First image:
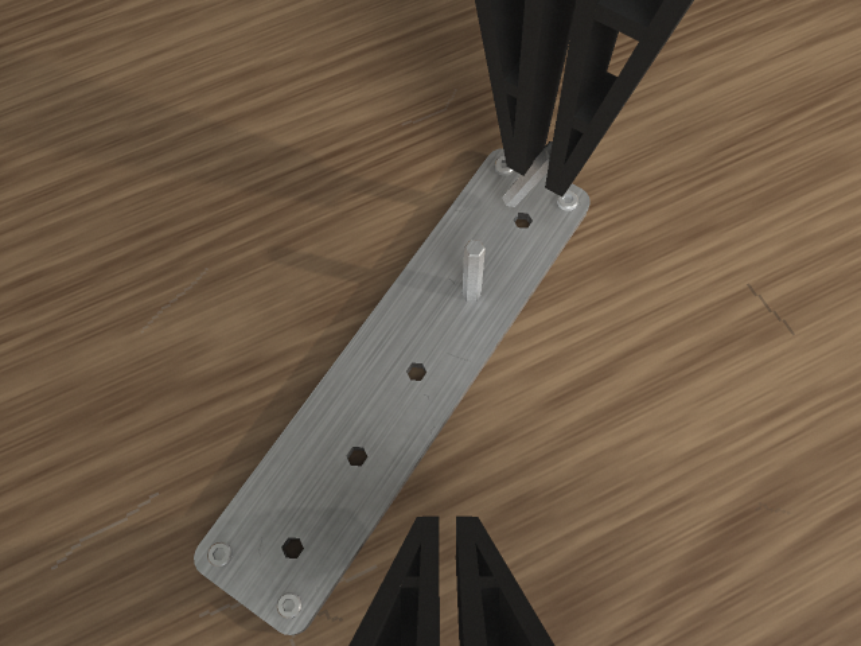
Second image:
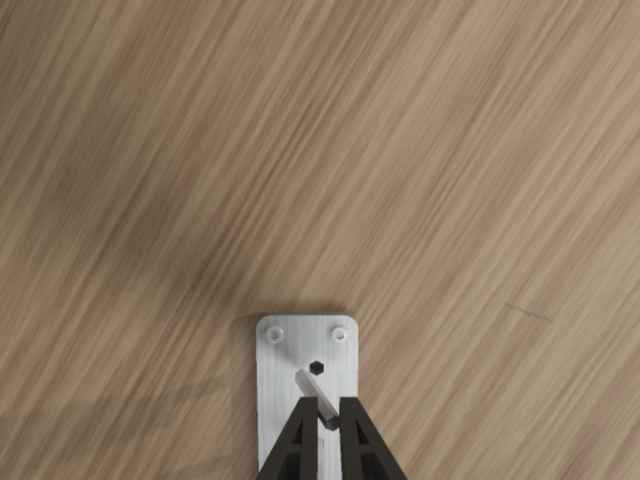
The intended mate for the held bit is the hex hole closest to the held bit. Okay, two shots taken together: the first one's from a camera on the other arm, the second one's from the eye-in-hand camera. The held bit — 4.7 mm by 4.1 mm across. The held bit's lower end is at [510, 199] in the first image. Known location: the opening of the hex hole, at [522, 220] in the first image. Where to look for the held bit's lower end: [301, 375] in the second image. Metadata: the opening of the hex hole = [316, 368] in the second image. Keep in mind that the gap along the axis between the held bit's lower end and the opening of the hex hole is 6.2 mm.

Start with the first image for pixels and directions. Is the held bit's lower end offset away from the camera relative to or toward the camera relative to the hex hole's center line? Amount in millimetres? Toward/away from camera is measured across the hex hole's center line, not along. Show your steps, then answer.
The first image: tip at [510, 199], hex hole at [522, 220]
The second image: tip at [301, 375], hex hole at [316, 368]
Let g be the gap along the axis, d the offset away from the first image's camera, and s the offset to the right in the first image
s ≈ -3.9 mm
In the first image it looks 4.7 mm out along the axis: 0.49 g + 0.87 d + 0.02 s = 4.7
In the second image it looks 2.2 mm out along the axis: 0.38 g - 0.84 d - 0.38 s = 2.2
Solving: g = 6.2 mm, d = 2.0 mm
=> away, 2.0 mm
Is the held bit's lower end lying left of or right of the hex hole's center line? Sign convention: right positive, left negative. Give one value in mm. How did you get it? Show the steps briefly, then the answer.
Tip at [510, 199], hex hole at [522, 220]
Gap along the axis ≈ 6.2 mm
Pushed straight in, it lands at [508, 211]
Its miss has a component of 15.2 px left
Scale that way ≈ 3.86 px/mm
Offset = 15.2 / 3.86 = 3.9 mm
=> -3.9
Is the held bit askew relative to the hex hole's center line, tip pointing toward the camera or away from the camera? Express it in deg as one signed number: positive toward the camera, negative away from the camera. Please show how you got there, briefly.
Tip at [510, 199]
20 mm back along its center line: [537, 168]
If it were straight, that would be at [516, 155]
The difference has a component of 8.7 px toward the camera
At about 3.71 px/mm, that's 8.7 / 3.71 = 2.3 mm
Its rear end leans asin(2.3 / 20) = 7° that way, so its tip points away from the camera
=> -7
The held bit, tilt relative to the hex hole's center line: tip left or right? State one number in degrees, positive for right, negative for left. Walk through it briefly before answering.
Tip at [510, 199]
20 mm back along its center line: [537, 168]
If it were straight, that would be at [516, 155]
The difference has a component of 22.8 px right
At about 4.36 px/mm, that's 22.8 / 4.36 = 5.2 mm
Its rear end leans asin(5.2 / 20) = 15° that way, so its tip points left
=> -15
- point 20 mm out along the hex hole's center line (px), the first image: [530, 179]
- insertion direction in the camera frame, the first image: [0.01, 0.37, 0.93]
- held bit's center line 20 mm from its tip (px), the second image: [321, 405]
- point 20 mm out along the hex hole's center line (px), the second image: [316, 397]
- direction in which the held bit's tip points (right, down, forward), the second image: [-0.29, -0.19, 0.94]
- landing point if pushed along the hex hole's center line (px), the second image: [301, 367]
